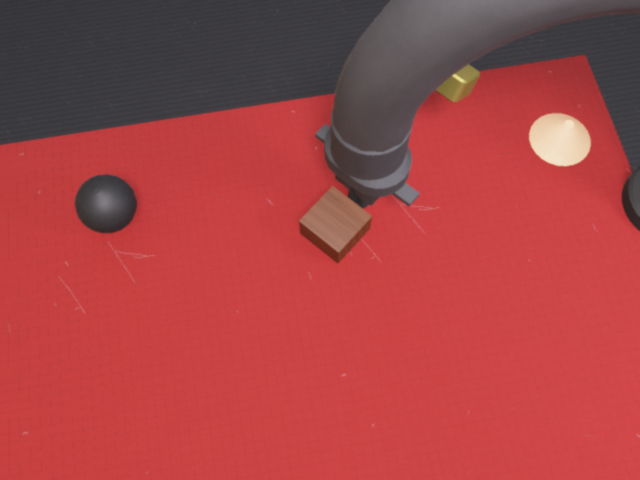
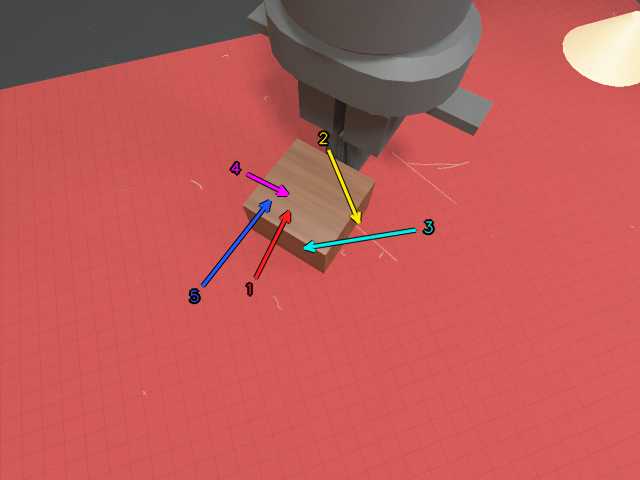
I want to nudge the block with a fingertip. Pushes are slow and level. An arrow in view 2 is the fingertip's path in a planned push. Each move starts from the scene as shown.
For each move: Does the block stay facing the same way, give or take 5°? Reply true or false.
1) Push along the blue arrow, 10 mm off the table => false
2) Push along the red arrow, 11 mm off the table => false
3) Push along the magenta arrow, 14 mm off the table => true
